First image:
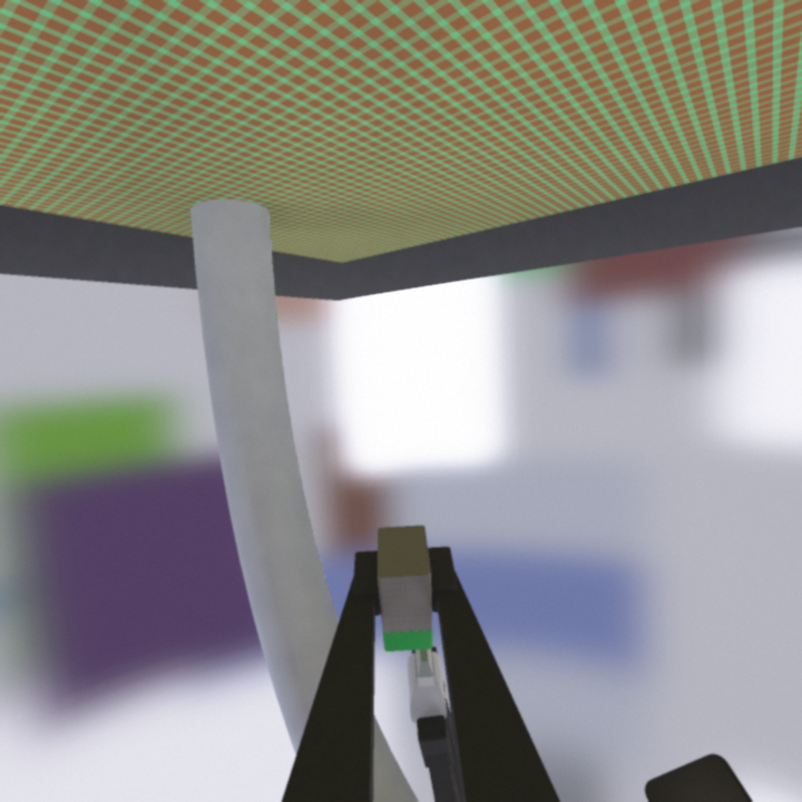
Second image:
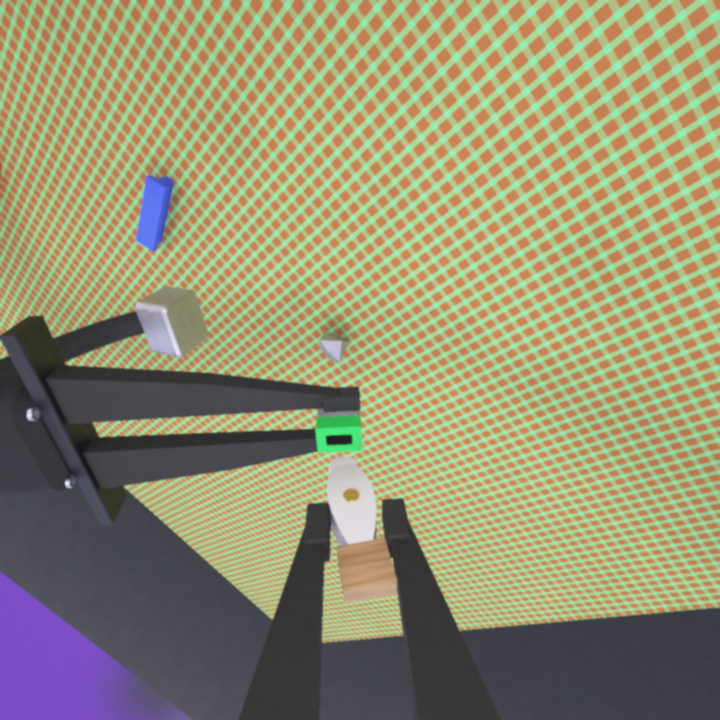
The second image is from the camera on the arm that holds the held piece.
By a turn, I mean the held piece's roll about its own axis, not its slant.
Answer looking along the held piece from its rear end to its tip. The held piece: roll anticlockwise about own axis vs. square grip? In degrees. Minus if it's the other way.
0
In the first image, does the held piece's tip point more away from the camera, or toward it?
Toward
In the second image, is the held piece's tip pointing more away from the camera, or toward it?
Away
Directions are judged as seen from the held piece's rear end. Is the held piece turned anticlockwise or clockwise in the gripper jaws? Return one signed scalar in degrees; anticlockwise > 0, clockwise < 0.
0
